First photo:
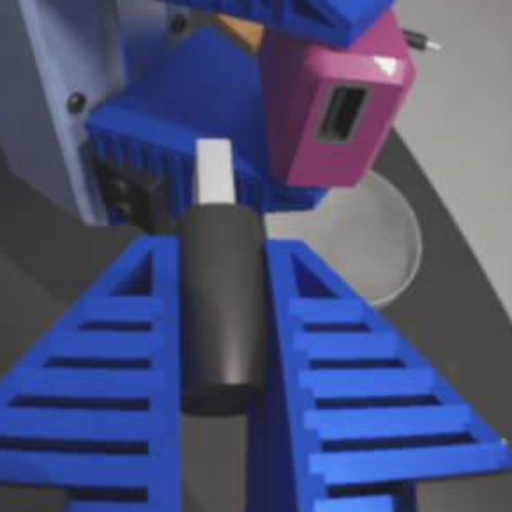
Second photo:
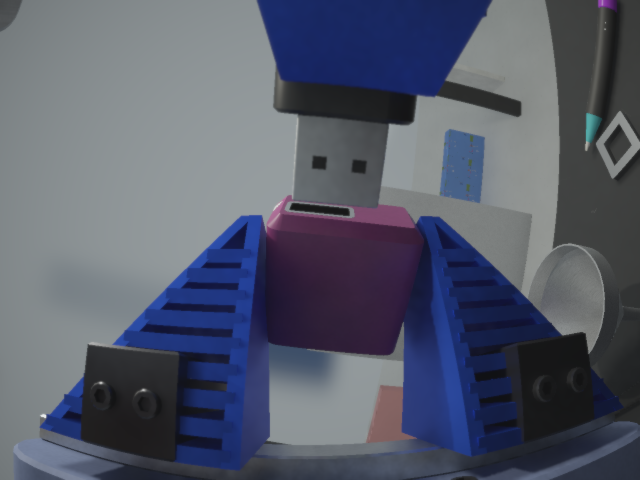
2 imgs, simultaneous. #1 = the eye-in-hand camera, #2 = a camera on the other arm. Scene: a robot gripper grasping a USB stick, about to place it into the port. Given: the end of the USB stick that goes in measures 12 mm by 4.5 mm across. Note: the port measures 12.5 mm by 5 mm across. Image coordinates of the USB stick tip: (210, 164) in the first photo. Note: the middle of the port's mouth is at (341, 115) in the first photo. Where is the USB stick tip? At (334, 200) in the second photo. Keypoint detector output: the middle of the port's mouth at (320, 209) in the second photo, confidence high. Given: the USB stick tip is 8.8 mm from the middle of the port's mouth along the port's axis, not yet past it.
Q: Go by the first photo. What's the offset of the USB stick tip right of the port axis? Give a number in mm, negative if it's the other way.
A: -20
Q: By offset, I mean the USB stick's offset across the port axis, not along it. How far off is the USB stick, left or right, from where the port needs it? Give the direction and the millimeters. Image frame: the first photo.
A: 20 mm left
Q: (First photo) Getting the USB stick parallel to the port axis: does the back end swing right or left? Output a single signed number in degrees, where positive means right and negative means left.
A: -0.5
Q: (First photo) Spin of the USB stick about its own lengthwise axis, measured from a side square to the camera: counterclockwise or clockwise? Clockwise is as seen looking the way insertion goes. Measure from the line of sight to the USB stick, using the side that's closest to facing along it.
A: Clockwise
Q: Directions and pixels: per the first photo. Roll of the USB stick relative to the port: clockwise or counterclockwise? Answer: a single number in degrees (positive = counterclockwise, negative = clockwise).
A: 1.5
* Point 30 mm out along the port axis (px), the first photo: (373, 296)
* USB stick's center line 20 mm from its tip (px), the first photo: (216, 293)
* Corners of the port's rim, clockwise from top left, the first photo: (335, 85), (368, 88), (345, 141), (316, 139)
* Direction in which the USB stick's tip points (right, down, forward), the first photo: [0.01, -0.91, 0.42]
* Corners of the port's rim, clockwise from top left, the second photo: (291, 202), (349, 208), (350, 216), (288, 210)
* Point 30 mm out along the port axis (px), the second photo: (333, 62)
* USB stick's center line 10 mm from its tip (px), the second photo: (341, 130)
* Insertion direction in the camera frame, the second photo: [-0.07, 0.90, 0.43]
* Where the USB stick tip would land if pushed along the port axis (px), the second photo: (328, 254)
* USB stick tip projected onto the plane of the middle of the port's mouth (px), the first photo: (207, 118)
